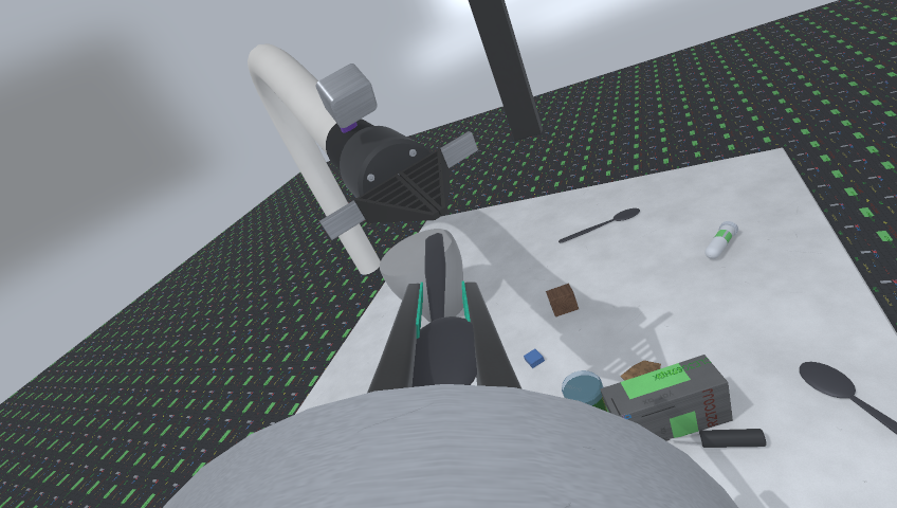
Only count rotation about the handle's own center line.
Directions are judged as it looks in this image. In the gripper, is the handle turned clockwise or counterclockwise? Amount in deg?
counterclockwise, 21.9 degrees
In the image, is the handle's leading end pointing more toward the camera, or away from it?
away
